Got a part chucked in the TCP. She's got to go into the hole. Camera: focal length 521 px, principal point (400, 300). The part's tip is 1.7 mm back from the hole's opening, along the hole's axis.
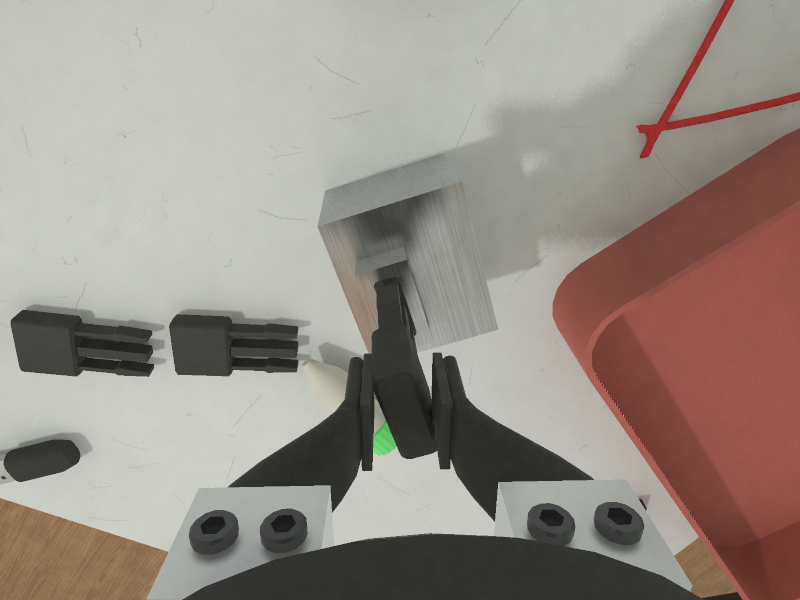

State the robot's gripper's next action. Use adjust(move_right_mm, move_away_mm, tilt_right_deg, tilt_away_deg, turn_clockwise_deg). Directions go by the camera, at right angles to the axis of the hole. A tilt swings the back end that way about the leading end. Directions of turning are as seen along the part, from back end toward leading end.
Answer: adjust(0.1, 0.4, 0, 0, 0)
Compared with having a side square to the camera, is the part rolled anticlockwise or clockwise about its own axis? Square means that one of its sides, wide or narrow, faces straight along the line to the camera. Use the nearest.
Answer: anticlockwise
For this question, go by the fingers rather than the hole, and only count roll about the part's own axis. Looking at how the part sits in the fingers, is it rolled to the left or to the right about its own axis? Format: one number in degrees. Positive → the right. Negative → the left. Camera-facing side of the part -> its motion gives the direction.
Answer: -16.8
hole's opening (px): (395, 310)
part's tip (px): (395, 311)
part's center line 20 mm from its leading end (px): (400, 351)
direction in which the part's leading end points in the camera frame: [-0.06, -0.48, 0.87]
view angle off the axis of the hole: 29.9°
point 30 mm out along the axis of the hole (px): (402, 371)
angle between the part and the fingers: 7.6°
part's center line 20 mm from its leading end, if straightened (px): (400, 350)
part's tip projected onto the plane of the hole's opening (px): (395, 308)
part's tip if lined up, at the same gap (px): (396, 313)
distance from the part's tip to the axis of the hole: 0.4 mm
